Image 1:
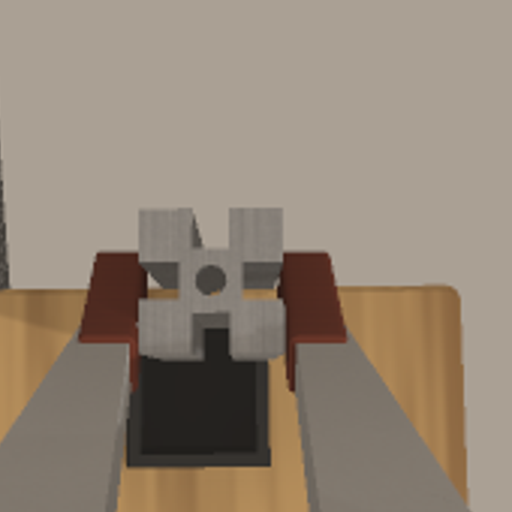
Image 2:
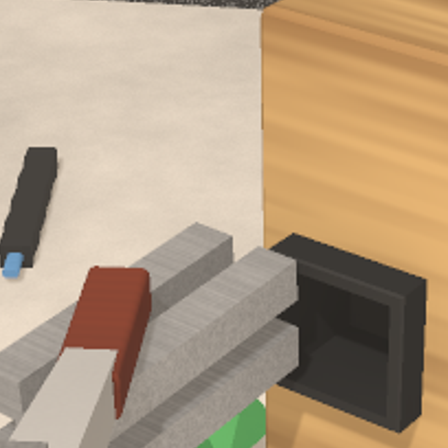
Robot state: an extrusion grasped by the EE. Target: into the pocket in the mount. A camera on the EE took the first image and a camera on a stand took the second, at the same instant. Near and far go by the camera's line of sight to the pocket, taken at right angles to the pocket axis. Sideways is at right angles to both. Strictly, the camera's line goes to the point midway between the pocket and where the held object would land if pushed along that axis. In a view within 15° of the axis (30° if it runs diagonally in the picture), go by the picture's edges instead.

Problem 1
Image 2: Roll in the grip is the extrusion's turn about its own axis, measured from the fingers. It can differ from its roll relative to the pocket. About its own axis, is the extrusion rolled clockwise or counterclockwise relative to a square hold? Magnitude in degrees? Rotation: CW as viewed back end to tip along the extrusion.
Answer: 0 deg

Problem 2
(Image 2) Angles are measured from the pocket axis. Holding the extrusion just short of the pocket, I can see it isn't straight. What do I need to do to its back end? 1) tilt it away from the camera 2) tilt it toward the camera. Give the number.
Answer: 2

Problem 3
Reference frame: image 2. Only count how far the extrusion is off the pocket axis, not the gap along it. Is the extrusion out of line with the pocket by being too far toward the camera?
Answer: No

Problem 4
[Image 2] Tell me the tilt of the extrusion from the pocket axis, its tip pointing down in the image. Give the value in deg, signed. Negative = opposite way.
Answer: -1

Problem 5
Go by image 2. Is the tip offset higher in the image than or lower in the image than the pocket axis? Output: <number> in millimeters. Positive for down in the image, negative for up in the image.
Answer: -14.3
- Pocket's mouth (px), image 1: [198, 395]
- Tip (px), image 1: [218, 303]
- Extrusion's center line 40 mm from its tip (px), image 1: [212, 285]
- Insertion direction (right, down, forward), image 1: [-0.03, 0.11, 0.99]
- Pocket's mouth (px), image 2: [333, 342]
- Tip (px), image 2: [247, 293]
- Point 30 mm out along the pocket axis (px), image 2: [216, 431]
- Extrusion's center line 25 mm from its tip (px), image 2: [145, 368]
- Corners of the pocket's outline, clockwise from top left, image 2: [280, 266], [389, 306], [386, 418], [281, 376]
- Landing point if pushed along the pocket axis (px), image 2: [251, 291]
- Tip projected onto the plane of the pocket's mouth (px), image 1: [218, 303]

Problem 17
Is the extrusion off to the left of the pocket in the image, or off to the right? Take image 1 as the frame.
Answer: It's off to the right.

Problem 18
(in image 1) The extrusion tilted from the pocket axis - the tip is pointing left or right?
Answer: Right
